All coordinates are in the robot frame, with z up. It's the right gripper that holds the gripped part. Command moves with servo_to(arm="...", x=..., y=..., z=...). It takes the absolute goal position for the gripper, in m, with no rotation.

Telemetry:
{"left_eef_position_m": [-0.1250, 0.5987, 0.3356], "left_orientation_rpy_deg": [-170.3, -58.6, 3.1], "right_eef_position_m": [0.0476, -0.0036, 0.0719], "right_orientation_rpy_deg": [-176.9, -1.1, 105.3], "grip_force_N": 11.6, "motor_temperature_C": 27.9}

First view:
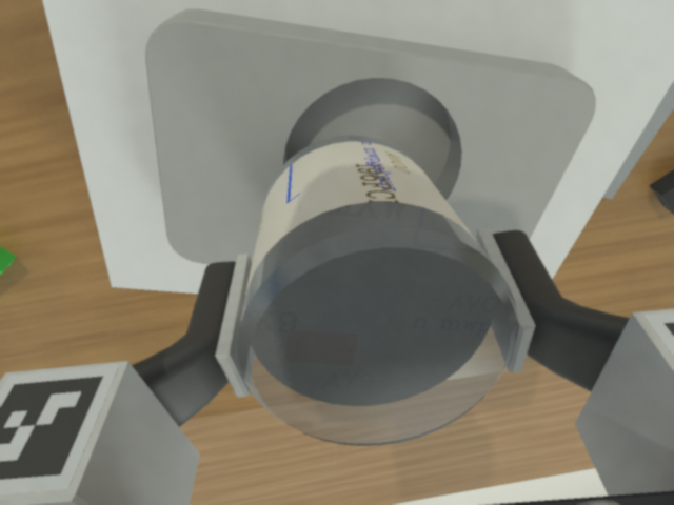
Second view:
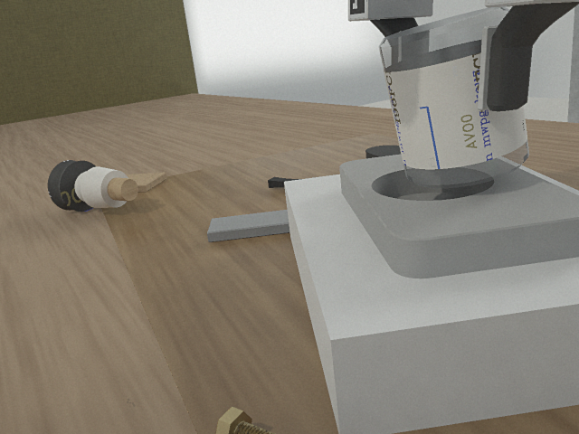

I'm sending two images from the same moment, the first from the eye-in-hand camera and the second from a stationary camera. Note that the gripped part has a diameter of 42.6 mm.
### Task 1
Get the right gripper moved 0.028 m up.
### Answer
servo_to(arm="right", x=0.0476, y=-0.0036, z=0.0999)
